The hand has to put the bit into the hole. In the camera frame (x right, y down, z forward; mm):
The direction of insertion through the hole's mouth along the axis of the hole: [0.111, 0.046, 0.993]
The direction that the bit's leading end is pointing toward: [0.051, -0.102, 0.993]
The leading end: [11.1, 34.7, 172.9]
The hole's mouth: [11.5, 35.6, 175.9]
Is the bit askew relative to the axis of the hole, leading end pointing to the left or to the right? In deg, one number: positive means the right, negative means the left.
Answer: -3.4
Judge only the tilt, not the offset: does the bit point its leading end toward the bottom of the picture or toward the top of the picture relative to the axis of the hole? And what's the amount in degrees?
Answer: Up, 8.5°
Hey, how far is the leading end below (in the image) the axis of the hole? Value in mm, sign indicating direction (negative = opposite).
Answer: -0.8
